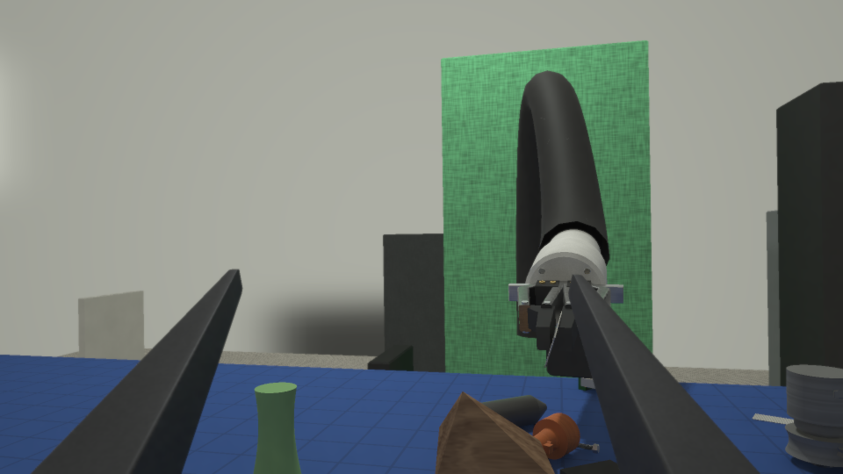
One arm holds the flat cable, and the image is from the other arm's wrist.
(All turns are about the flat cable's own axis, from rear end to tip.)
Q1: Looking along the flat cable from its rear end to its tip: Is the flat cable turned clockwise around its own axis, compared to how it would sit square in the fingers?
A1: No
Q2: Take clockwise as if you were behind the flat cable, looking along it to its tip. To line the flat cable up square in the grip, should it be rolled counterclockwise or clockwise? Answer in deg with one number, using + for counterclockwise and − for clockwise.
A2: -18
